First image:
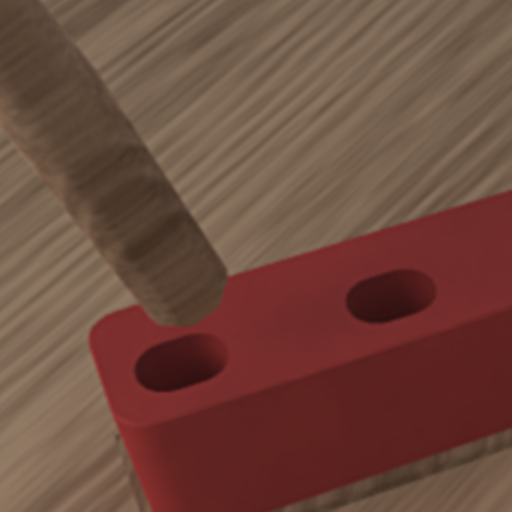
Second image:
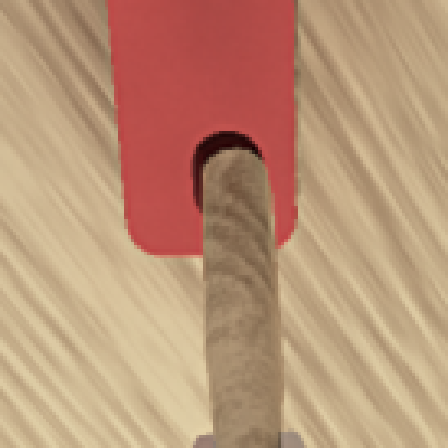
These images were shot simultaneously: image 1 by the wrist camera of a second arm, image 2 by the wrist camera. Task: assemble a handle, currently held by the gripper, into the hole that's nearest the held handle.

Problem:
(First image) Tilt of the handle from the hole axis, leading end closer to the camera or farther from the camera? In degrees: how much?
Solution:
Farther, 1°
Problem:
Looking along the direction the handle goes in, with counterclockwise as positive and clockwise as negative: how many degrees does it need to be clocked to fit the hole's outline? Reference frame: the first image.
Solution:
-10°
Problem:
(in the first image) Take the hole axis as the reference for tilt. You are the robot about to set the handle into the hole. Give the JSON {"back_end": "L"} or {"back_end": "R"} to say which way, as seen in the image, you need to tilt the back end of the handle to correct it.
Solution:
{"back_end": "R"}
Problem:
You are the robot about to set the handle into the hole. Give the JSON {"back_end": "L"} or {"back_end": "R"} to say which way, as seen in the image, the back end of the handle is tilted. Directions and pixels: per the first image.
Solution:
{"back_end": "L"}
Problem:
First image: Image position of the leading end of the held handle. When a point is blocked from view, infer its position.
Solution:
(198, 306)
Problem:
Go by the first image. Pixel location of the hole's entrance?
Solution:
(181, 362)
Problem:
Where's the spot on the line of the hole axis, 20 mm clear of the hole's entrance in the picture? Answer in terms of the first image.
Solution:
(156, 280)
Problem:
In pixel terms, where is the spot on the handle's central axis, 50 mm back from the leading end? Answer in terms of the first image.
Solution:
(32, 76)
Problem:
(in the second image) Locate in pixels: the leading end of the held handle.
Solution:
(237, 174)
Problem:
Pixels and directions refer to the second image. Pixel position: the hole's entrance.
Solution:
(228, 178)
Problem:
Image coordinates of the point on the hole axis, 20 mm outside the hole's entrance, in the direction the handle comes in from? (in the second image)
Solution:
(228, 220)
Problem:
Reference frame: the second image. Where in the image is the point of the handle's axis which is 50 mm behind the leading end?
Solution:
(245, 380)
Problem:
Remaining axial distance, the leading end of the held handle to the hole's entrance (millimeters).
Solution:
13.3 mm
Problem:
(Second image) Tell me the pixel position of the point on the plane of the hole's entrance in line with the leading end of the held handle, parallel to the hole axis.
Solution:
(236, 148)
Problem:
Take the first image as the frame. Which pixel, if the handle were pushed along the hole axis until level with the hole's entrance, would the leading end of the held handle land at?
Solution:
(213, 359)
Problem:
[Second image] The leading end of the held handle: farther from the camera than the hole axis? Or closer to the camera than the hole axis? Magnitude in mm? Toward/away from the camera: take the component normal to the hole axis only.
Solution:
Closer, 5.7 mm
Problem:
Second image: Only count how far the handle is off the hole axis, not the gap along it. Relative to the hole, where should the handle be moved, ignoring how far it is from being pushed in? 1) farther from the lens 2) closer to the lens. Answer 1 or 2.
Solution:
1
